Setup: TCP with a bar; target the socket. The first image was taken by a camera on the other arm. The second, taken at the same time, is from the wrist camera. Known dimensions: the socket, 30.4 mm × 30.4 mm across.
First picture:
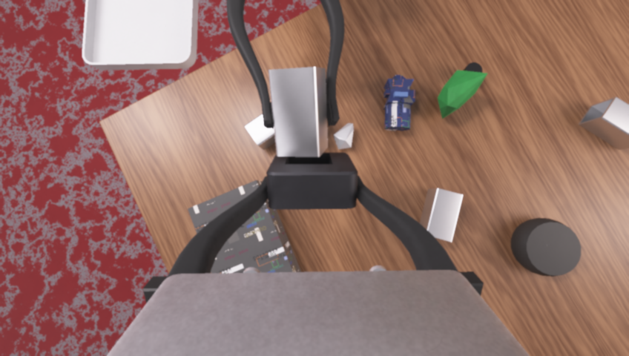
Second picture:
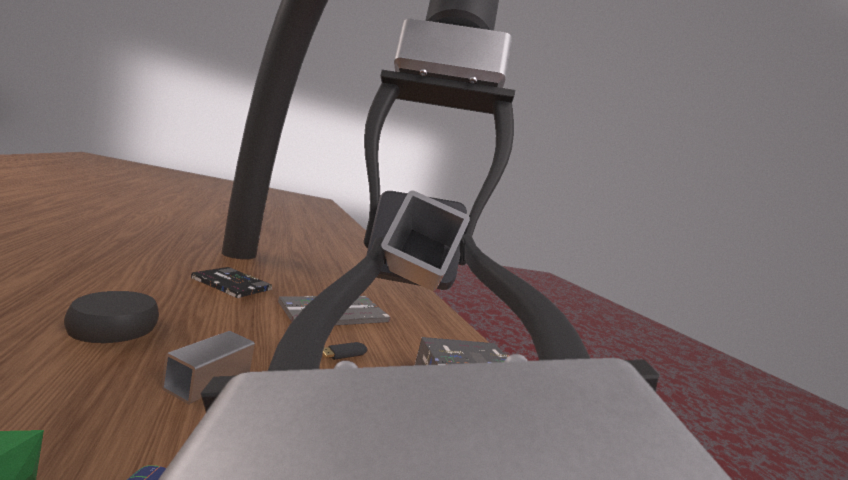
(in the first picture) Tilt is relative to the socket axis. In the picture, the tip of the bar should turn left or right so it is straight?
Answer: left

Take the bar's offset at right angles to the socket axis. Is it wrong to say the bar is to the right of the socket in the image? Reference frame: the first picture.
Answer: Yes

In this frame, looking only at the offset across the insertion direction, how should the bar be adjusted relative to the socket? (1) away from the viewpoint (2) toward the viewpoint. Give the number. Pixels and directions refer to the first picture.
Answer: 2

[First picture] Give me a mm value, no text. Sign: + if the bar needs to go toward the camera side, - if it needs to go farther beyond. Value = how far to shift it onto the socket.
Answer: 6.0
